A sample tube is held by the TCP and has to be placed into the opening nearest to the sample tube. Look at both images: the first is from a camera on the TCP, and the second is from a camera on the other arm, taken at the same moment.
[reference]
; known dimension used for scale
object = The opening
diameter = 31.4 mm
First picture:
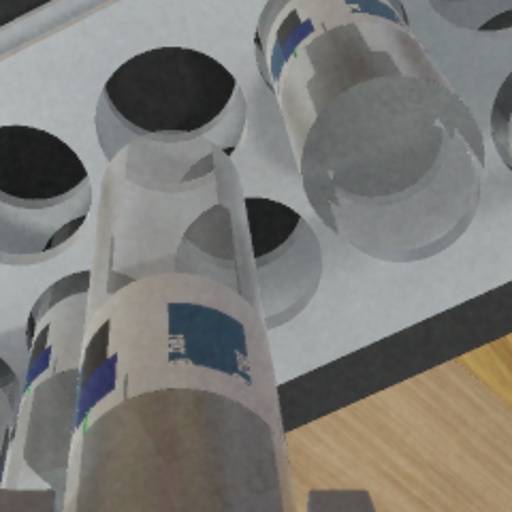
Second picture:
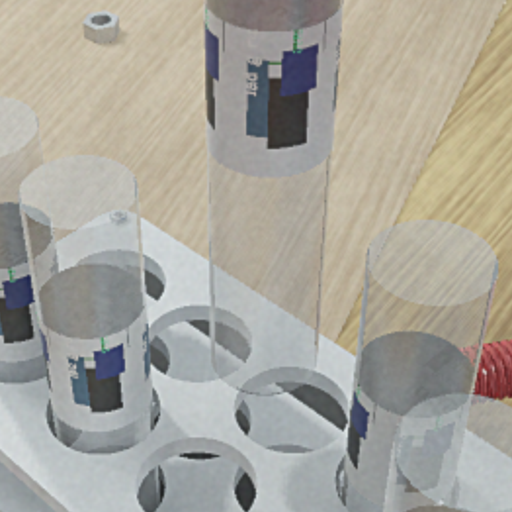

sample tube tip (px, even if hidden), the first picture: (171, 196)
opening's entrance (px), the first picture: (171, 121)
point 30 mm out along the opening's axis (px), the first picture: (173, 169)
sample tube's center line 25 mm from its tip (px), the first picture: (172, 246)
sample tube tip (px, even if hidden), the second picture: (263, 358)
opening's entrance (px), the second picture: (291, 408)
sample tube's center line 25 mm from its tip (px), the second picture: (265, 286)
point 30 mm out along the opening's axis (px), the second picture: (295, 329)
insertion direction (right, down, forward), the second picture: [0.03, 0.72, 0.70]
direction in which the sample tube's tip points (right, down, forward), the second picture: [0.03, 0.72, 0.70]
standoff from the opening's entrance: 2.2 cm
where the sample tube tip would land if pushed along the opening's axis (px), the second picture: (262, 415)
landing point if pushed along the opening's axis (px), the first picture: (170, 159)
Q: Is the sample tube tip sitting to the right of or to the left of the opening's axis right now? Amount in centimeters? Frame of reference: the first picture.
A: 0.1 cm left
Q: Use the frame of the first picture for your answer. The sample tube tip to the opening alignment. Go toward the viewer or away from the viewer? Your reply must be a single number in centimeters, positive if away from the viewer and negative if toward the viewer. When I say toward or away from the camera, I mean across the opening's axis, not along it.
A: -0.8
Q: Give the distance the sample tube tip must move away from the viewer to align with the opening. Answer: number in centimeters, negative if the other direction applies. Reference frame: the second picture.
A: 0.3
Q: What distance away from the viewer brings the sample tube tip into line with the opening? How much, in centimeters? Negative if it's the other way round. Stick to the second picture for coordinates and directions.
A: 0.3
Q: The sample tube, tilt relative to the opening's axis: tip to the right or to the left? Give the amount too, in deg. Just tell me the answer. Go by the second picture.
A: 0°
